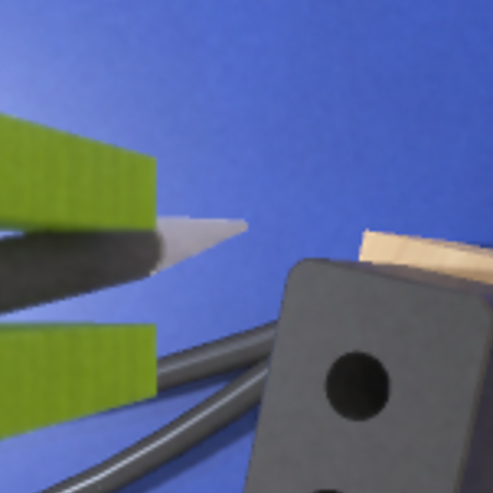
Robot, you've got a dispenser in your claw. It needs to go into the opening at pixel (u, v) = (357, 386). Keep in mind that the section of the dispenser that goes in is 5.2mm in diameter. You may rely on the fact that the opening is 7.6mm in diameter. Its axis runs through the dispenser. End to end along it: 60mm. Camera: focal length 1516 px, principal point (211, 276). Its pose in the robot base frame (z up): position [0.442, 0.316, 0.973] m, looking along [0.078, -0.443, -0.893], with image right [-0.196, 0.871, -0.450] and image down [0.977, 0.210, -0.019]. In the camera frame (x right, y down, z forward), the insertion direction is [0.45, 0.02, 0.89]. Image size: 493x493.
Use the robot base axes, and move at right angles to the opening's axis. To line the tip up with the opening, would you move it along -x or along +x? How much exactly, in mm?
15 mm +x
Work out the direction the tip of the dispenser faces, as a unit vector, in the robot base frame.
[-0.12, -0.07, -0.99]
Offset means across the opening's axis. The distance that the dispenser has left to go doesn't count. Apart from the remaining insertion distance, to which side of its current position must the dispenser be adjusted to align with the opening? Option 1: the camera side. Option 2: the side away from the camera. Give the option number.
1
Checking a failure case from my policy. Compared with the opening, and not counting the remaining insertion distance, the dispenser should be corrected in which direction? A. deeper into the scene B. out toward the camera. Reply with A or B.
B
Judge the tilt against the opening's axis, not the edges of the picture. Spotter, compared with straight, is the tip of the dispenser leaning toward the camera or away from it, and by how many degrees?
Away from the camera, 2.7°
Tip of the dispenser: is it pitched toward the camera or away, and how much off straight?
Away, 2.7°
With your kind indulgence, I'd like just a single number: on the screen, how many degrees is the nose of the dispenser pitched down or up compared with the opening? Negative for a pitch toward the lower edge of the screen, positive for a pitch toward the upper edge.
+7.4°
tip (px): (242, 225)
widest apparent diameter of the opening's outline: 70 px
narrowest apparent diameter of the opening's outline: 65 px
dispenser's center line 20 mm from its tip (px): (149, 244)
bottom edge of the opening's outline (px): (357, 421)
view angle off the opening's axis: 21.4°
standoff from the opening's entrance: 24 mm
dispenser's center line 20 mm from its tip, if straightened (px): (138, 213)
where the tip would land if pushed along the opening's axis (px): (339, 236)
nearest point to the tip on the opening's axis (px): (263, 398)
